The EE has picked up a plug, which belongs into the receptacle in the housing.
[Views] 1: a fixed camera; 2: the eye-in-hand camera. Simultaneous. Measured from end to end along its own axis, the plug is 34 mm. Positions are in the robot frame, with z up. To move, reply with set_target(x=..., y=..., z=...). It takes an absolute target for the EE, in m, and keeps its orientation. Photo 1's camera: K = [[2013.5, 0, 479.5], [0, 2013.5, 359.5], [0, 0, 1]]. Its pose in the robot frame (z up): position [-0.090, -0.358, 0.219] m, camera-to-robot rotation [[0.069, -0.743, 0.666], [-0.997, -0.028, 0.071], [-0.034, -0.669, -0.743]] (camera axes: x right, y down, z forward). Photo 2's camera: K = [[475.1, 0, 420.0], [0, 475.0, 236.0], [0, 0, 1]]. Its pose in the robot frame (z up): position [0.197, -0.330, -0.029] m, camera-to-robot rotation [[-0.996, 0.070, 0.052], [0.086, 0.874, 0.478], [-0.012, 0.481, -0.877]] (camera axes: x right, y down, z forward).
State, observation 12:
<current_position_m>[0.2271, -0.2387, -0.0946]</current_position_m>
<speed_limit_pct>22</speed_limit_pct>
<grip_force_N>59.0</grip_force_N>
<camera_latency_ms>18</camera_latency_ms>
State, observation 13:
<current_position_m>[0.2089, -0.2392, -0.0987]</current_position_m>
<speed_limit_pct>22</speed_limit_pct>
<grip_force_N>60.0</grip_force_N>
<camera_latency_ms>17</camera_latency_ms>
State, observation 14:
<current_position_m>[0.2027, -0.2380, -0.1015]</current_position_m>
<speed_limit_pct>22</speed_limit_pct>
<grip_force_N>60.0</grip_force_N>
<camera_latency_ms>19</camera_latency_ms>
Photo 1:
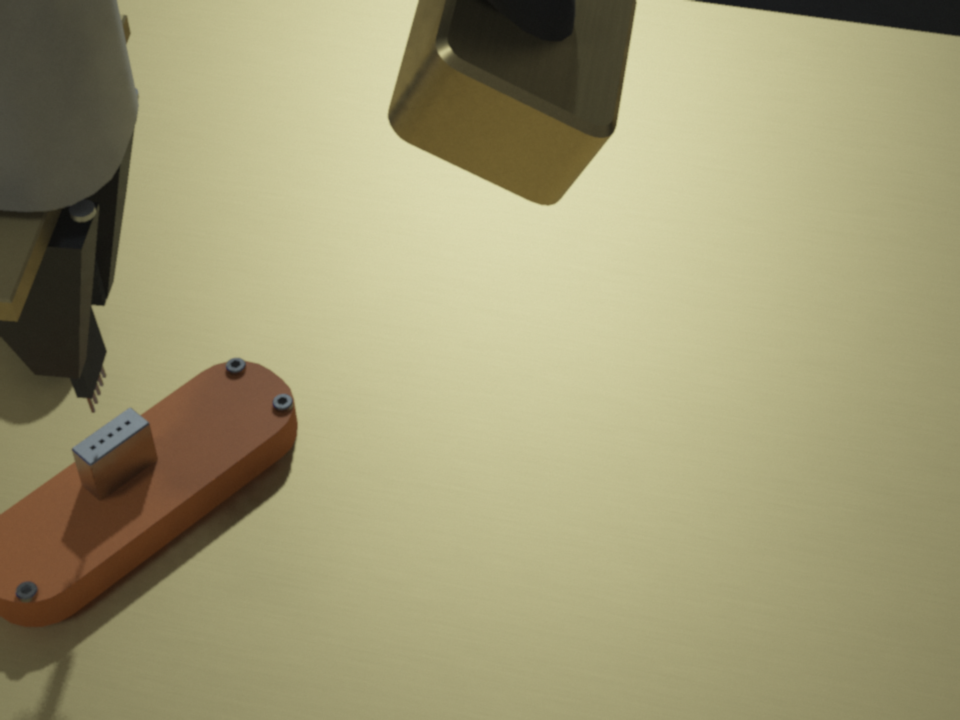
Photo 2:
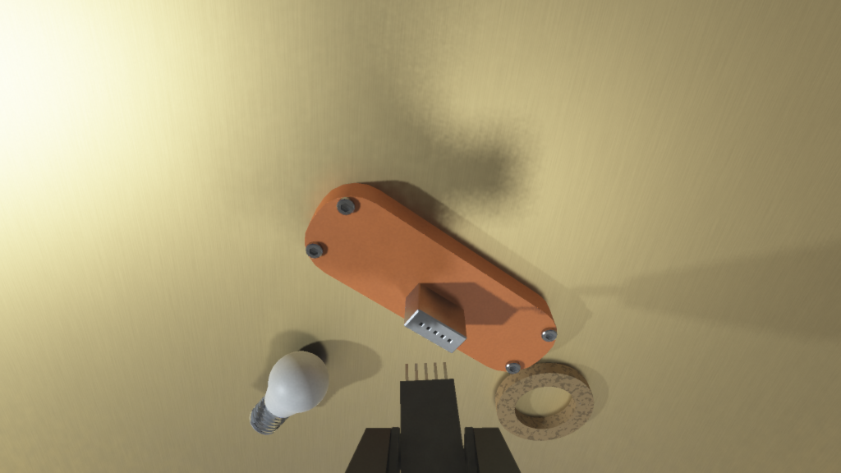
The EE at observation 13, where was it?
[0.2089, -0.2392, -0.0987]
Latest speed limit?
22%
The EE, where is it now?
[0.2027, -0.2380, -0.1015]
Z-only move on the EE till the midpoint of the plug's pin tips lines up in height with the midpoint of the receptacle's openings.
set_target(x=0.2027, y=-0.2380, z=-0.1125)
